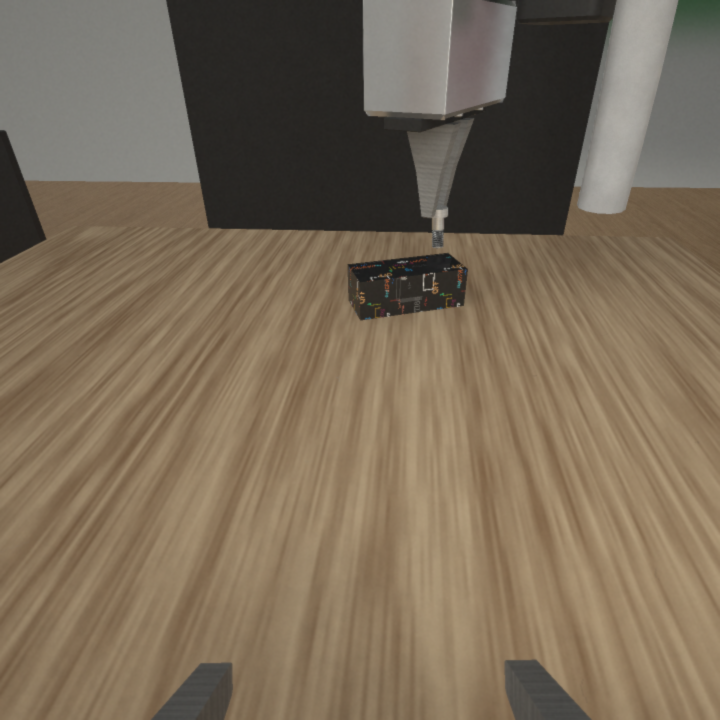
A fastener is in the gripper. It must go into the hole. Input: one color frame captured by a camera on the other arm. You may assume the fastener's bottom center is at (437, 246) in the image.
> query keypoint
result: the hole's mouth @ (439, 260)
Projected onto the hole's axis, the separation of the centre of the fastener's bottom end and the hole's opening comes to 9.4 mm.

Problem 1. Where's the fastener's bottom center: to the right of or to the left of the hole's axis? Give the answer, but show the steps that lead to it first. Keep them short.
Bottom at (437, 246), hole at (439, 260)
Gap along the axis ≈ 9.4 mm
Pushed straight in, it lands at (436, 260)
Its miss has a component of 2.4 px to the left
Scale that way ≈ 1.49 px/mm
Offset = 2.4 / 1.49 = 1.6 mm
Answer: left
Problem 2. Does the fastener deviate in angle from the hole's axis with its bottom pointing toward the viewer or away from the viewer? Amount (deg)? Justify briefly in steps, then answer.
If it were straight, the fastener would be seen about 71° from end-on
It's seen about 74° from end-on
Its upper end leans 74 - 71 = 3° away from the viewer, so its bottom points toward the viewer
Answer: toward, 3°
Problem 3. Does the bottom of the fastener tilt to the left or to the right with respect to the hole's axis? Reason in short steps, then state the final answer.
Bottom at (437, 246)
20 mm back along its center line: (438, 216)
If it were straight, that would be at (439, 216)
The difference has a component of 1.8 px to the left
At about 1.56 px/mm, that's 1.8 / 1.56 = 1.2 mm
Its upper end leans asin(1.2 / 20) = 3° that way, so its bottom points to the right
Answer: right
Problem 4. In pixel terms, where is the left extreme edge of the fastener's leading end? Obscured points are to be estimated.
(431, 246)
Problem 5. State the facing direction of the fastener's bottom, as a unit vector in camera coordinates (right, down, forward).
[0.06, 0.88, 0.48]
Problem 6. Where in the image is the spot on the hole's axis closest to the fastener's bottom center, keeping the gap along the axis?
(440, 246)
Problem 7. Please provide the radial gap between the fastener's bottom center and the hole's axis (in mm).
1.6 mm
